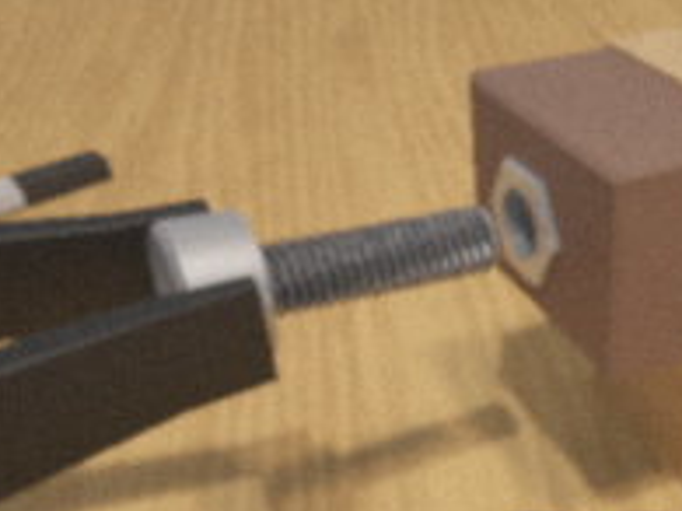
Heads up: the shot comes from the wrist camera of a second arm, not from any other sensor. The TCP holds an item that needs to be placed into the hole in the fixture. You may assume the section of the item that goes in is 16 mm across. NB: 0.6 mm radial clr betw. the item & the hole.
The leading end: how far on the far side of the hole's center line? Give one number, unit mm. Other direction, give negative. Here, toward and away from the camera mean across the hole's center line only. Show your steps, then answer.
Leading end at (483, 238), hole at (519, 224)
Gap along the axis ≈ 7.8 mm
Pushed straight in, it lands at (513, 230)
Its miss has a component of 6.9 px further from the camera
Scale that way ≈ 1.75 px/mm
Offset = 6.9 / 1.75 = 3.9 mm
So: +3.9
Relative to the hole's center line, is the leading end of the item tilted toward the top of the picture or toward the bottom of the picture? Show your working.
Leading end at (483, 238)
50 mm back along its center line: (264, 282)
If it were straight, that would be at (264, 293)
The difference has a component of 10.5 px toward the top of the picture
At about 5.01 px/mm, that's 10.5 / 5.01 = 2.1 mm
Its tail end leans asin(2.1 / 50) = 2° that way, so its leading end points toward the bottom of the picture
So: down
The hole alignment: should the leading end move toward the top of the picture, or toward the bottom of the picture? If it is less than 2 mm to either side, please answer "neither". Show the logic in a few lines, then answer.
Leading end at (483, 238), hole at (519, 224)
Gap along the axis ≈ 7.8 mm
Pushed straight in, it lands at (513, 230)
Its miss has a component of 4.4 px toward the bottom of the picture
Scale that way ≈ 4.44 px/mm
Offset = 4.4 / 4.44 = 1.0 mm
So: neither
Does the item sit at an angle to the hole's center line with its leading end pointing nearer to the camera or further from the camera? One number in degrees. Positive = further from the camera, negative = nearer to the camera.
+4
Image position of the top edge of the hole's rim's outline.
(509, 187)
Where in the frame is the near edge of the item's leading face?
(496, 235)
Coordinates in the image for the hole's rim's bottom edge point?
(528, 261)
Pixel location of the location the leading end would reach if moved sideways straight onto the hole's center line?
(488, 232)
